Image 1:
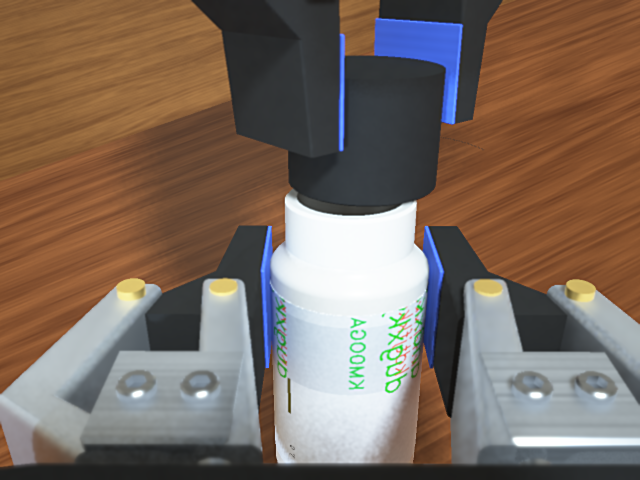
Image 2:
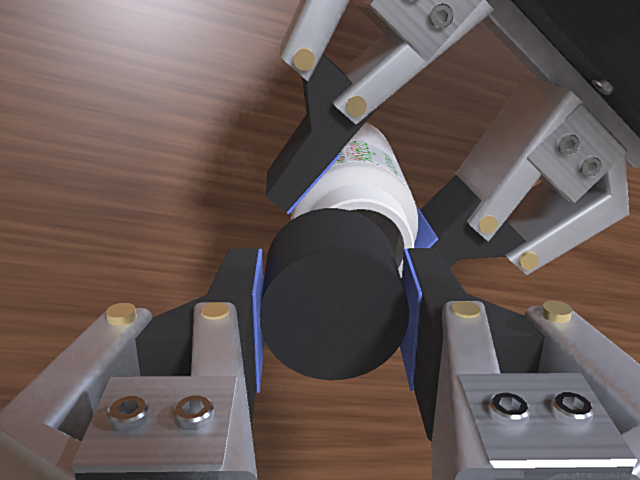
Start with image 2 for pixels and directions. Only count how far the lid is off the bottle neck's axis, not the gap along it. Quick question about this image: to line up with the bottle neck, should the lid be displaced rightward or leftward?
It should be displaced rightward.
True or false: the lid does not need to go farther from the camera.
True
